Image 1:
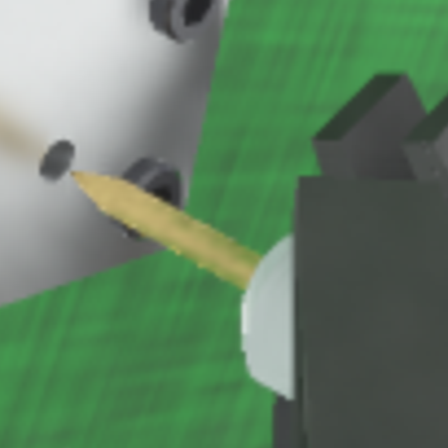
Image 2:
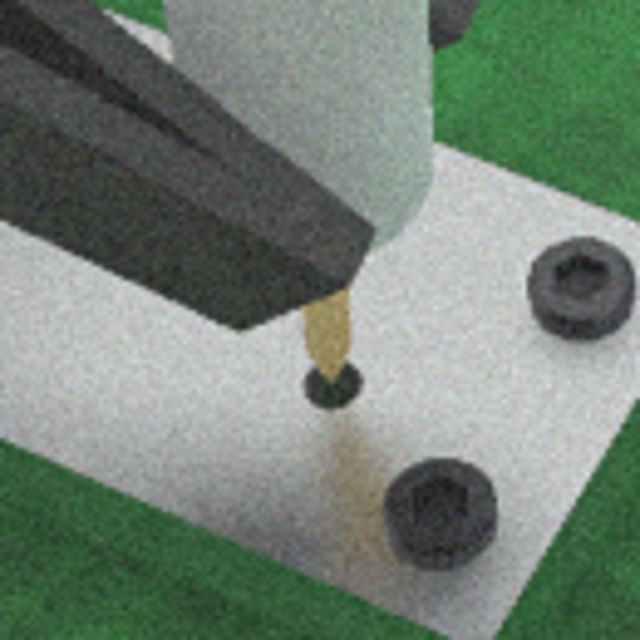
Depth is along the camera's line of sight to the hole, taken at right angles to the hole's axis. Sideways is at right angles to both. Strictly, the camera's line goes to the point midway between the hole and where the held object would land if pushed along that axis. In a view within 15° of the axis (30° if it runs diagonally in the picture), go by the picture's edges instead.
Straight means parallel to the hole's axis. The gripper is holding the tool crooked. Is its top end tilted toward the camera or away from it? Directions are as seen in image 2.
toward
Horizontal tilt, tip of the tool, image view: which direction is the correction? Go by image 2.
Right
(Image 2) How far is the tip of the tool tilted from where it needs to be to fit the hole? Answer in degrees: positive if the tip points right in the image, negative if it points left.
-2.7°
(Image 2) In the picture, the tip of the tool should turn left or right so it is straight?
right
